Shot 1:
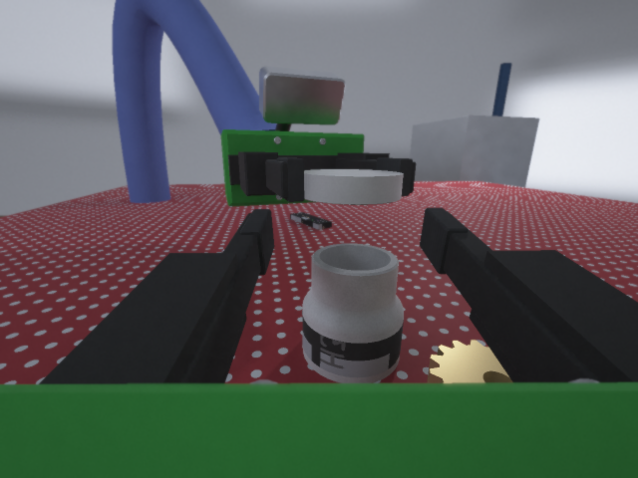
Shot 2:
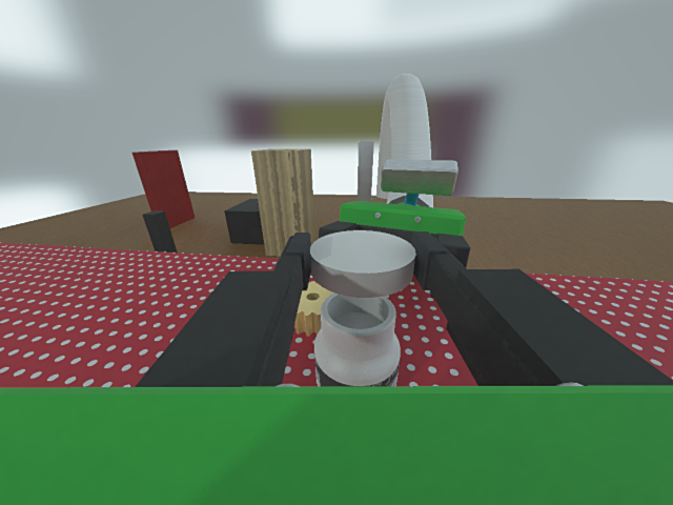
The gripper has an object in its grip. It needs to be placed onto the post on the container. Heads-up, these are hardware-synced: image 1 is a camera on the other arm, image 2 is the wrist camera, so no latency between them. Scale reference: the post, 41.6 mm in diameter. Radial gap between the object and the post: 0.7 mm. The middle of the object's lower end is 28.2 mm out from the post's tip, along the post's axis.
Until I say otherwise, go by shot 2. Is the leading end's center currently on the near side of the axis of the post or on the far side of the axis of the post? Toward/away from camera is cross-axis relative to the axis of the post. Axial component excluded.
Near side
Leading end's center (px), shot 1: (349, 196)
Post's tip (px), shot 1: (354, 256)
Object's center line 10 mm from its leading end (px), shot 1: (350, 174)
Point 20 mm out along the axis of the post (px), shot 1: (356, 216)
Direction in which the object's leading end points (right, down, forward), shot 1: [-0.01, 0.96, 0.27]
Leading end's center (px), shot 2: (361, 269)
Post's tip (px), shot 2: (357, 307)
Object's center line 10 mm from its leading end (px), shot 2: (361, 250)
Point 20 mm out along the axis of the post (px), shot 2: (358, 276)
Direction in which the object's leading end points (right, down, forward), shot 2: [0.01, 0.91, 0.42]
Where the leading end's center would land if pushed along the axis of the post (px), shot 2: (359, 316)
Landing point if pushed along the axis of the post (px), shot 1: (347, 251)
